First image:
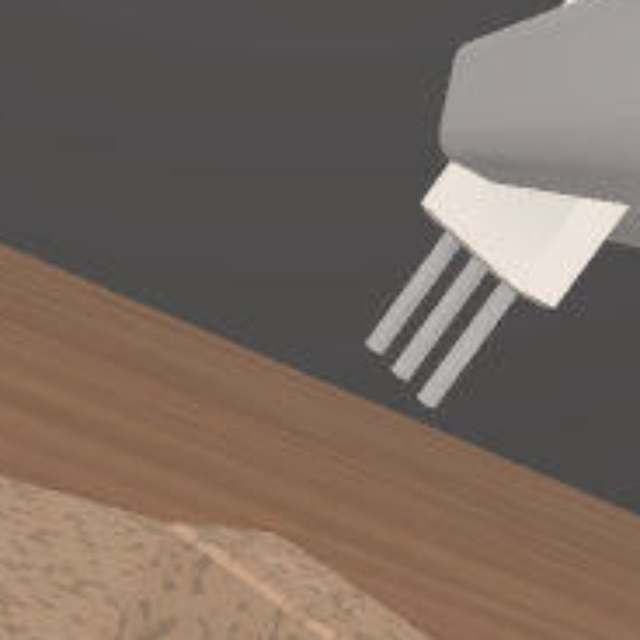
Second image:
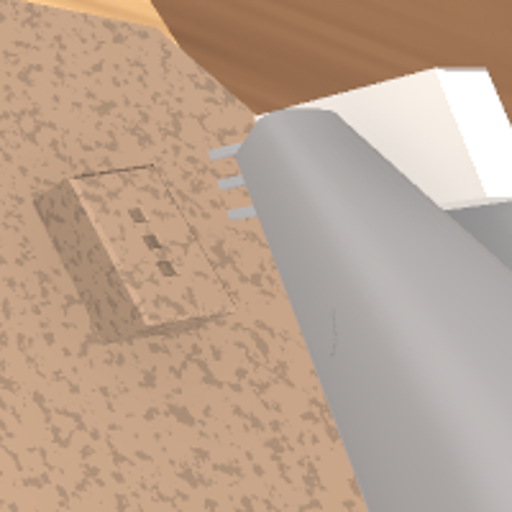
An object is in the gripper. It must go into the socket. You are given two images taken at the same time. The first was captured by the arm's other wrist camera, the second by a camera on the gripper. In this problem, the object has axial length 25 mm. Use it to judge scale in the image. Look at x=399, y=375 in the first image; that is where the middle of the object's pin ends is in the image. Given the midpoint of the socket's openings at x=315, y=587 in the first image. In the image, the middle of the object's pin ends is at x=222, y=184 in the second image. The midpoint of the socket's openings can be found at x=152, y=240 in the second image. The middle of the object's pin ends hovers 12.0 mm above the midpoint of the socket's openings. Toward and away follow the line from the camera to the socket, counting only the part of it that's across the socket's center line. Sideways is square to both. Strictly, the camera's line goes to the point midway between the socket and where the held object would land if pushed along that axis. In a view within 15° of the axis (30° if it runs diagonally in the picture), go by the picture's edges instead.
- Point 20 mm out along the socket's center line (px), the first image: x=483, y=248
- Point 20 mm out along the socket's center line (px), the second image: x=292, y=165
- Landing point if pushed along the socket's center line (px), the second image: x=145, y=227
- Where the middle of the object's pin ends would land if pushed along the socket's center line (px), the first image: x=299, y=576

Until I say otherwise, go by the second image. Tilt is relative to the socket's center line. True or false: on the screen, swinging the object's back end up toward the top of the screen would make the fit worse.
False

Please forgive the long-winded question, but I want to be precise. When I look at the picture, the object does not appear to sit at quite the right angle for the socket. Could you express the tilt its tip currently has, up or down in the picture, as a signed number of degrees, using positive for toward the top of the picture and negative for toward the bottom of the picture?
+11°
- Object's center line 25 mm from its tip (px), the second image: x=489, y=130
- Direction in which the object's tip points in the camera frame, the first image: [-0.59, 0.80, 0.11]

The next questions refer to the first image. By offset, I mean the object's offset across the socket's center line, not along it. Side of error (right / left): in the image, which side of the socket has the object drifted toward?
Left
